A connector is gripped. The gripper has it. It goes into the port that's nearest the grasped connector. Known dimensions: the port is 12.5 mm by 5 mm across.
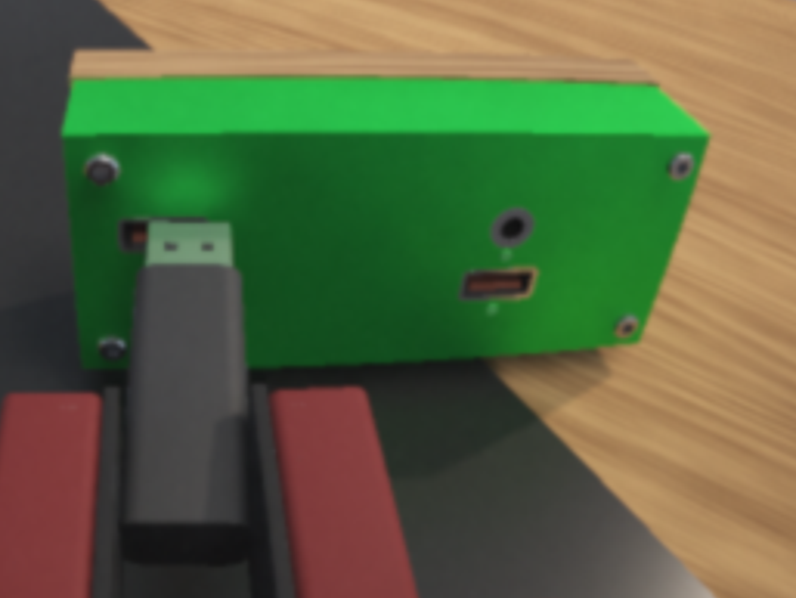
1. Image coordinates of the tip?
(189,233)
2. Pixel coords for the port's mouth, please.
(163,235)
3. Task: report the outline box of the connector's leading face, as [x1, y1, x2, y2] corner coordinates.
[149, 220, 229, 244]
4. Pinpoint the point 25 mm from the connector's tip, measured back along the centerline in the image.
(187,359)
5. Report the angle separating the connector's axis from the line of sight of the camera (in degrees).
41
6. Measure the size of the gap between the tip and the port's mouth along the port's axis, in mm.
2
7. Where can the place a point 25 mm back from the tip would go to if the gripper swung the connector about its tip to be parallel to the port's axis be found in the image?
(196,343)
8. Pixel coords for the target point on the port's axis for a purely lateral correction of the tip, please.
(163,242)
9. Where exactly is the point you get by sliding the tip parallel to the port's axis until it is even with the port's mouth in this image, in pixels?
(188,225)
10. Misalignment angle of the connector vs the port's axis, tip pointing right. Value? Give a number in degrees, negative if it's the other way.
3
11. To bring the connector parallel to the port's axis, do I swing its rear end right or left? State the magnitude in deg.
3 degrees right
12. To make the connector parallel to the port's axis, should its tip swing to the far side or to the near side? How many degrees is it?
7 degrees to the far side
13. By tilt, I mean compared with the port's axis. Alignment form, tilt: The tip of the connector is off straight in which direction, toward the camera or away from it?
The tip is off straight by 7° toward the camera.
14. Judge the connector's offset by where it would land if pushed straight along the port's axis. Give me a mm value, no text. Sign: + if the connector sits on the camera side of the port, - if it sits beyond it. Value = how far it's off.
2
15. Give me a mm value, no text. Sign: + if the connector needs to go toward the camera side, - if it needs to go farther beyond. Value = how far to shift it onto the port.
-2
